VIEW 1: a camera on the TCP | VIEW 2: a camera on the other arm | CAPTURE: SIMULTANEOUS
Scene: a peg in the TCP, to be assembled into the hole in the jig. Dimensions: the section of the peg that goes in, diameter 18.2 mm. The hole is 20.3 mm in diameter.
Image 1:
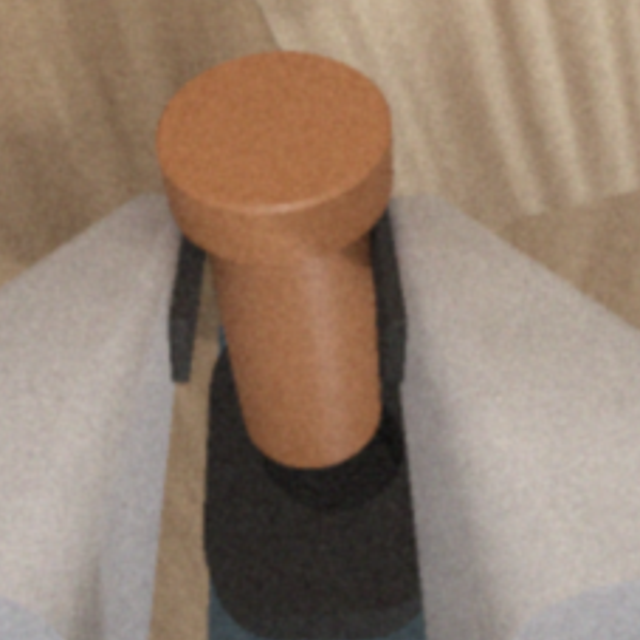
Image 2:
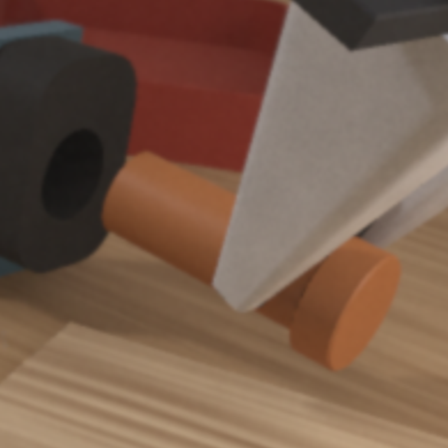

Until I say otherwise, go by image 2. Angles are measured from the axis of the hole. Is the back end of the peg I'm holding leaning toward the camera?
No.

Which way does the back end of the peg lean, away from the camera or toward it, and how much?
Away from the camera, 6 degrees.

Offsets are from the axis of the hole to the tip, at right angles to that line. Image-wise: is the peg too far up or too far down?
Too far up

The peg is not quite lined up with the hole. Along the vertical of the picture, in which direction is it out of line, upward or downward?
Upward

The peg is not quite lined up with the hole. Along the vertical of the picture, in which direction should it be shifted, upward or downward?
Downward

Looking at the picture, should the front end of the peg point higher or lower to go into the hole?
lower

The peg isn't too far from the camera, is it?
Yes, it is.
